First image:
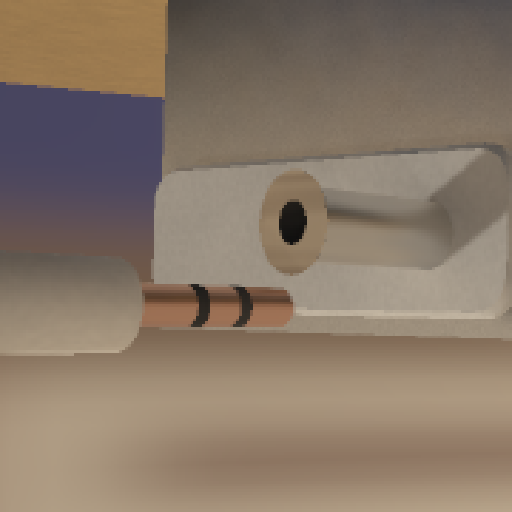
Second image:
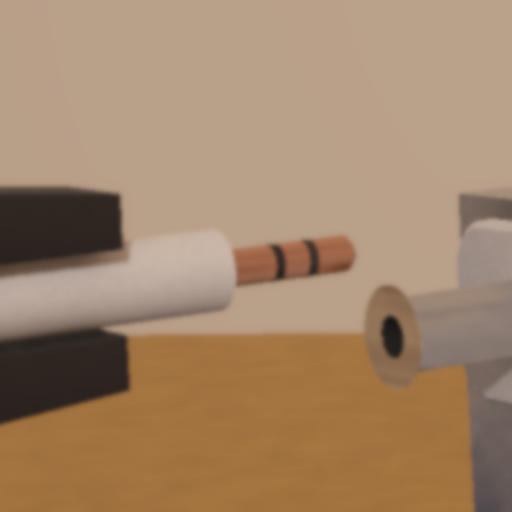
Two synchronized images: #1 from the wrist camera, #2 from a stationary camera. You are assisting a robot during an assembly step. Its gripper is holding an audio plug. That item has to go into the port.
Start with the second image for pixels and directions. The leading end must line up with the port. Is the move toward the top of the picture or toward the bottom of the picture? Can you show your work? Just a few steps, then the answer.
Leading end at (349, 252), port at (392, 336)
Gap along the axis ≈ 2.5 mm
Pushed straight in, it lands at (371, 249)
Its miss has a component of 89.6 px toward the top of the picture
Scale that way ≈ 10.68 px/mm
Offset = 89.6 / 10.68 = 8.4 mm
Final answer: Down
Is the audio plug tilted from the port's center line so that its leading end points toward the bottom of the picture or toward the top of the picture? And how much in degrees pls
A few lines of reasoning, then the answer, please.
Leading end at (349, 252)
30 mm back along its center line: (53, 291)
If it were straight, that would be at (56, 294)
The difference has a component of 3.0 px toward the top of the picture
At about 11.42 px/mm, that's 3.0 / 11.42 = 0.3 mm
Its rear end leans asin(0.3 / 30) = 1° that way, so its leading end points toward the bottom of the picture
Final answer: Down, 1 deg
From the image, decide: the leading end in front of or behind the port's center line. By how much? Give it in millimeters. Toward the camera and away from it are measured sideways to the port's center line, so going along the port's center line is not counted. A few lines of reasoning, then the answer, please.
The second image: leading end at (349, 252), port at (392, 336)
The first image: leading end at (285, 307), port at (293, 222)
Let g be the gap along the axis, d the offset away from the second image's camera, and s the offset downward in the second image
s ≈ -8.4 mm
In the second image it looks 2.9 mm out along the axis: 0.85 g + 0.52 d + 0.01 s = 2.9
In the first image it looks 0.0 mm out along the axis: 0.83 g - 0.54 d + 0.14 s = 0.0
Solving: g = 2.5 mm, d = 1.7 mm
Final answer: Behind, 1.7 mm
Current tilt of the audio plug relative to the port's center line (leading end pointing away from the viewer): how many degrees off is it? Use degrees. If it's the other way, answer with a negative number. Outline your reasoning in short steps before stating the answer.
If it were straight, the audio plug would be seen about 59° from end-on
It's seen about 60° from end-on
Its rear end leans 60 - 59 = 1° away from the viewer, so its leading end points toward the viewer
Final answer: -1
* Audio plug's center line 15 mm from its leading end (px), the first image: (100, 304)
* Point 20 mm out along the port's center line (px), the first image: (43, 197)
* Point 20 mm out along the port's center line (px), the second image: (203, 368)
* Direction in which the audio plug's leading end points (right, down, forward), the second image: [0.79, -0.05, 0.61]
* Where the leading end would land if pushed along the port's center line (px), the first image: (311, 308)
